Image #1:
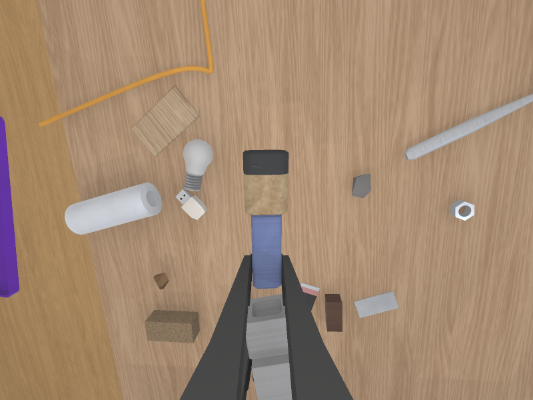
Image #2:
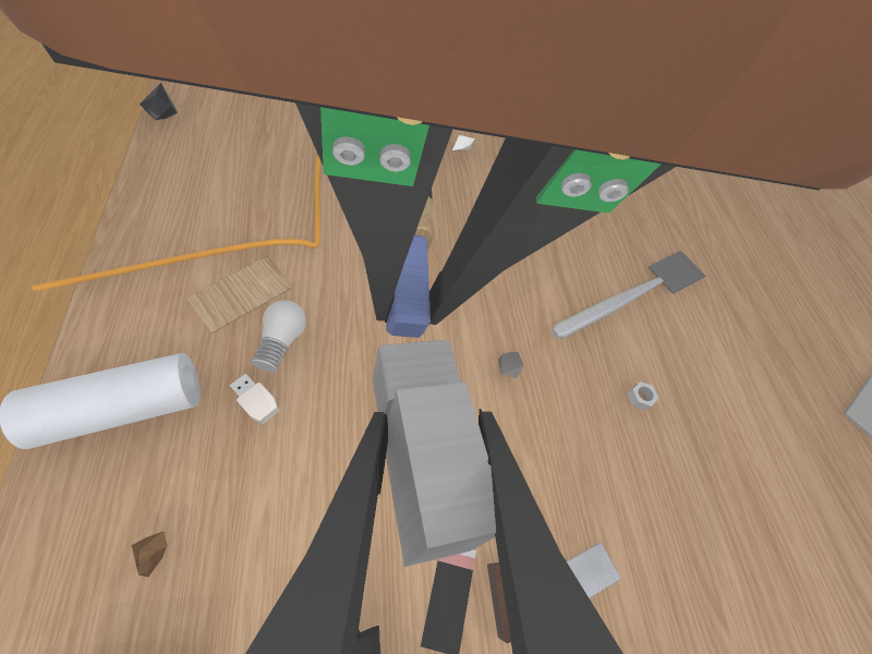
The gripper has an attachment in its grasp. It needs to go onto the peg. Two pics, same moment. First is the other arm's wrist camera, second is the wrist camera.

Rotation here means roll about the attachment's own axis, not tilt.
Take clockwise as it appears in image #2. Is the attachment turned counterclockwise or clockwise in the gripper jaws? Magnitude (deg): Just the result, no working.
clockwise, 12°
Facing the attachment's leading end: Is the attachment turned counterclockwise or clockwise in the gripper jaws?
counterclockwise
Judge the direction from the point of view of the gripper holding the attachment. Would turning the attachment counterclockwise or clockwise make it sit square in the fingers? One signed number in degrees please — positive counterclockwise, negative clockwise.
12
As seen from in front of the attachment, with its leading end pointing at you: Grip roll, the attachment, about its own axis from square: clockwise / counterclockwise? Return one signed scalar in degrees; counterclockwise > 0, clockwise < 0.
12
